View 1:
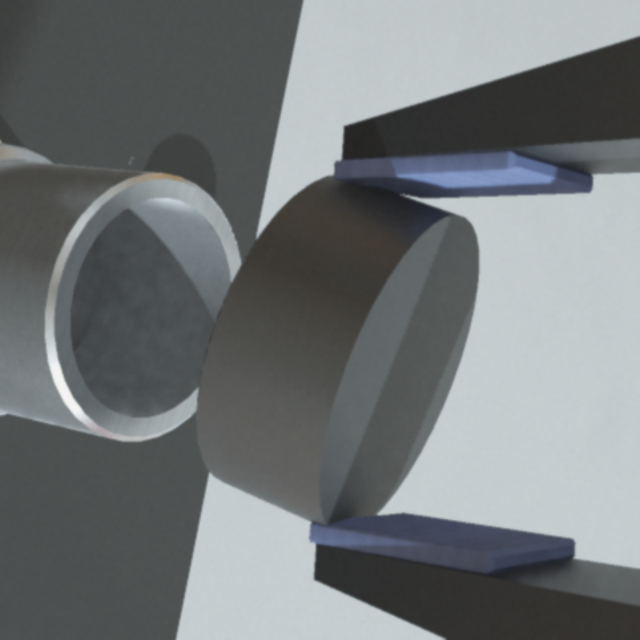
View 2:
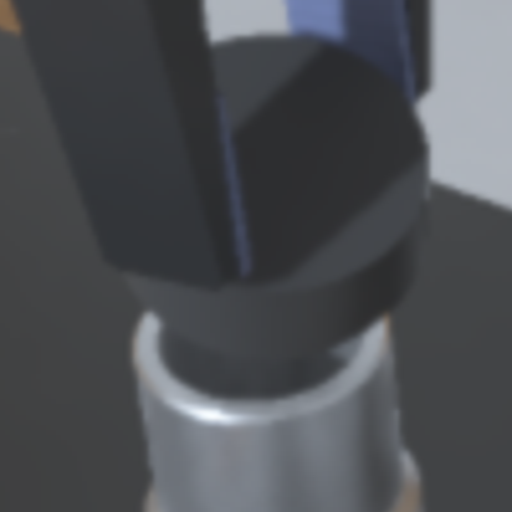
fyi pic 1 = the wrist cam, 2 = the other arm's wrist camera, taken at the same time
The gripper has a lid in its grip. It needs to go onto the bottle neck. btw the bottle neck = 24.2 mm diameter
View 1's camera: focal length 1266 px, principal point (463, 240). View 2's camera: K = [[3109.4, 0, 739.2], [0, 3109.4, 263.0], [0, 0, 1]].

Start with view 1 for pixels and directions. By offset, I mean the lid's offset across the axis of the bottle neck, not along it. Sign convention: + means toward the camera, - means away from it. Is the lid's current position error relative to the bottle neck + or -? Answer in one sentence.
The error is -.
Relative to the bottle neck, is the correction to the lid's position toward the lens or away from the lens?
Toward the lens
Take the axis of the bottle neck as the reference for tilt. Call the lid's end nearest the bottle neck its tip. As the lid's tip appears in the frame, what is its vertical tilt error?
Tip tilted up
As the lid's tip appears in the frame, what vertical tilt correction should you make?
Tip tilted down
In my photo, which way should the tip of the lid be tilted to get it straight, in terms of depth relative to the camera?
Away from the camera
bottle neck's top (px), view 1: (156, 308)
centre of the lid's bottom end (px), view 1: (290, 328)
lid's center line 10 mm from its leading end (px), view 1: (393, 369)
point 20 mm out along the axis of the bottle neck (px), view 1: (335, 337)
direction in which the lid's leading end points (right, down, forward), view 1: [-0.90, -0.32, 0.31]
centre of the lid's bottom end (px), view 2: (272, 231)
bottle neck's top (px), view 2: (261, 333)
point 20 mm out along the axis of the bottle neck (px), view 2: (239, 165)
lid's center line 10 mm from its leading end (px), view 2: (271, 167)
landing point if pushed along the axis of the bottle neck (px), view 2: (285, 340)
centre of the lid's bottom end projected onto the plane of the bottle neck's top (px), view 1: (177, 310)
